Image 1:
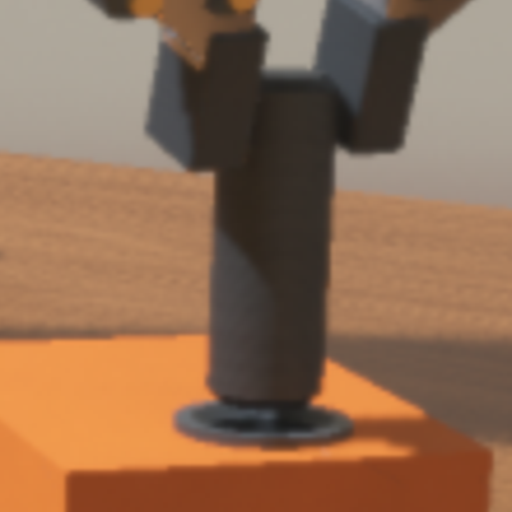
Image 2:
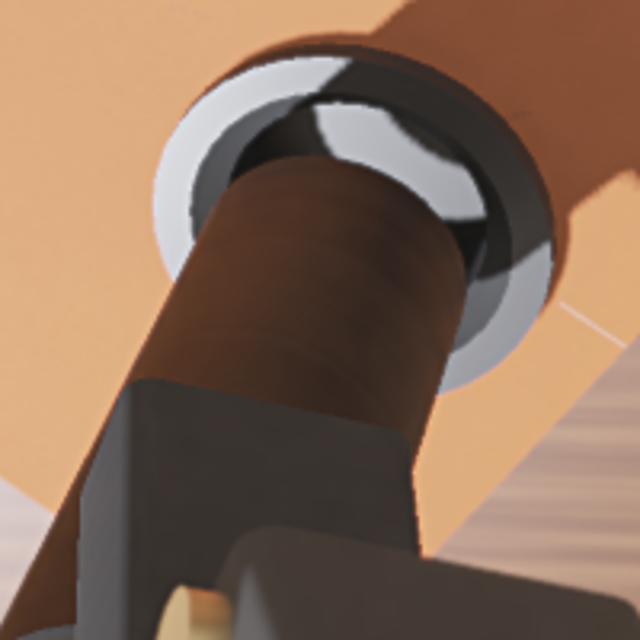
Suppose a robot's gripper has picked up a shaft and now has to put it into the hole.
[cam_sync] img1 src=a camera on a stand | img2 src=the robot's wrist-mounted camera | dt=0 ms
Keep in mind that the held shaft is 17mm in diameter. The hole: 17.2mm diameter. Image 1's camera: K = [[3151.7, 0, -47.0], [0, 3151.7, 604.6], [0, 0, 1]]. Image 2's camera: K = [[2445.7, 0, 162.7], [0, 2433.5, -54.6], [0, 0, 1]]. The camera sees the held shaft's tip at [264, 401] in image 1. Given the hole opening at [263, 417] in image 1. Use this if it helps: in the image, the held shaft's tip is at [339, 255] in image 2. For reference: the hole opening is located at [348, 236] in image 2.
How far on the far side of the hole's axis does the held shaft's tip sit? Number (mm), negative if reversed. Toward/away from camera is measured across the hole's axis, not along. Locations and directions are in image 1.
0.1
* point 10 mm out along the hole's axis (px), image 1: [266, 349]
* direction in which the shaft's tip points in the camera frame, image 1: [-0.02, 0.96, 0.28]
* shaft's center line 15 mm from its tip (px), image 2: [282, 393]
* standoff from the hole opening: 2.4 mm
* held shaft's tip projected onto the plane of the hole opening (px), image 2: [347, 235]
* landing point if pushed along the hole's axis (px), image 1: [263, 417]
